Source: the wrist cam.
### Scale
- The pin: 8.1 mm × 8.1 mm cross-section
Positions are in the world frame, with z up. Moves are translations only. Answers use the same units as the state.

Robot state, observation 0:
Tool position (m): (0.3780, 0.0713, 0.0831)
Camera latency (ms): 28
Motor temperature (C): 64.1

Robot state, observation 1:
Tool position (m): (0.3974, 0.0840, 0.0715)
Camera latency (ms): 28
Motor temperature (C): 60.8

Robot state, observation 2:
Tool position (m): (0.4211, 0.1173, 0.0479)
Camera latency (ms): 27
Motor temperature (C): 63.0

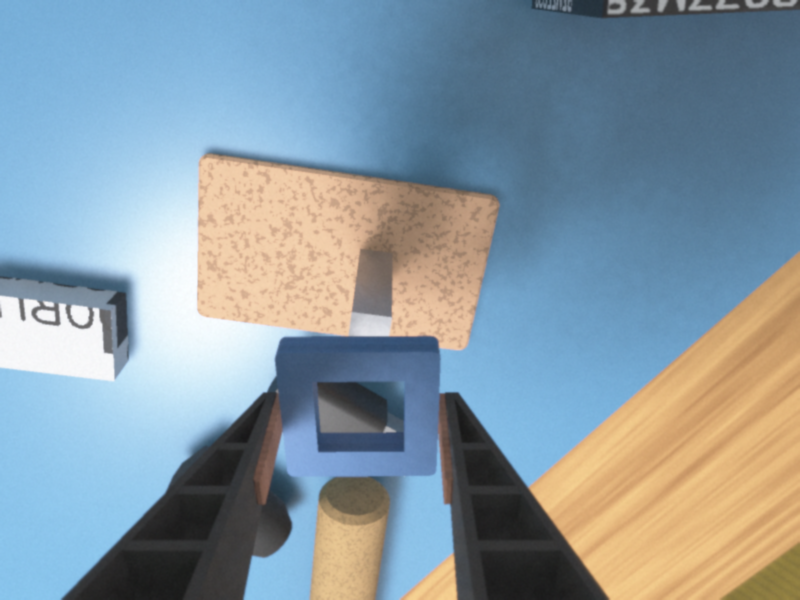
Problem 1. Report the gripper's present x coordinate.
0.4211 m
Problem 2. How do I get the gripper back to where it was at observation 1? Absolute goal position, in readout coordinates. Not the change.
(0.3974, 0.0840, 0.0715)
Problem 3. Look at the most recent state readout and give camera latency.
27 ms
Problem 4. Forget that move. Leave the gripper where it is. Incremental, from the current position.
(0.0000, 0.0000, 0.0000)
